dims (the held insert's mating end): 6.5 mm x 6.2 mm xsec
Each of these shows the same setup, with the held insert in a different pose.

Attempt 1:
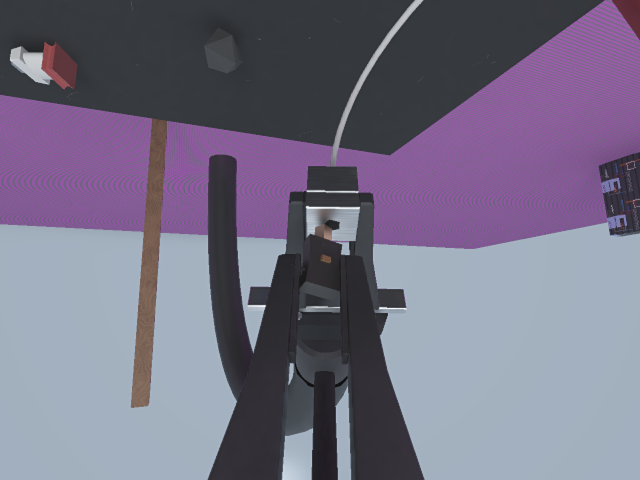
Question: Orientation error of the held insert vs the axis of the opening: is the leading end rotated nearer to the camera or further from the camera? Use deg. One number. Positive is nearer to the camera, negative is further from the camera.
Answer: -1
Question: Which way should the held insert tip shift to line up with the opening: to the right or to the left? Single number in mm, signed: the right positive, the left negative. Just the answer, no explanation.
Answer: +3.3
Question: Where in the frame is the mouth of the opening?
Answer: x=331, y=225

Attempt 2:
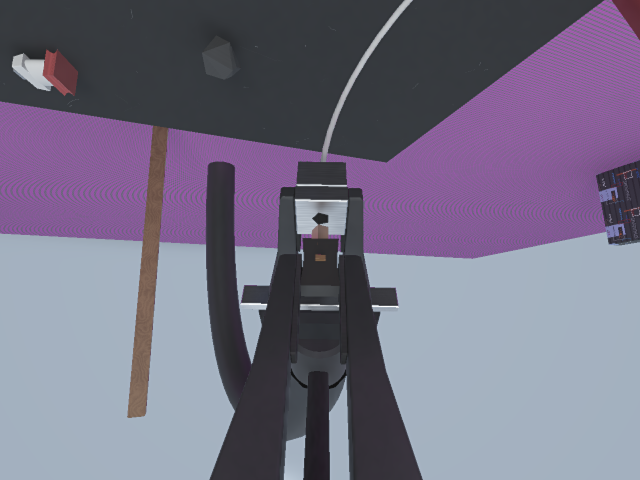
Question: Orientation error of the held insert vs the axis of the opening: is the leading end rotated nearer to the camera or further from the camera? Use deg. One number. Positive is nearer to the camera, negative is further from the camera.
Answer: 0
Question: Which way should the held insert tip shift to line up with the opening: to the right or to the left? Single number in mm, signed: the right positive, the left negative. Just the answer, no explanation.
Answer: 0.0
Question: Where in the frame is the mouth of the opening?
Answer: x=321, y=218

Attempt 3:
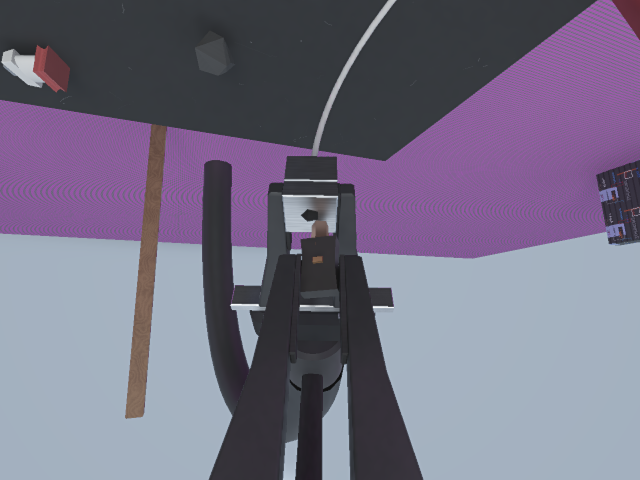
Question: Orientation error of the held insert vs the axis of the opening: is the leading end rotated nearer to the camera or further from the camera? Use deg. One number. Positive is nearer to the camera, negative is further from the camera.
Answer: +12
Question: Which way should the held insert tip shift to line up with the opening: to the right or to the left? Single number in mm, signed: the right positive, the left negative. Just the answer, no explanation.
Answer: -3.8
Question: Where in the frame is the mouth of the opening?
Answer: x=310, y=215
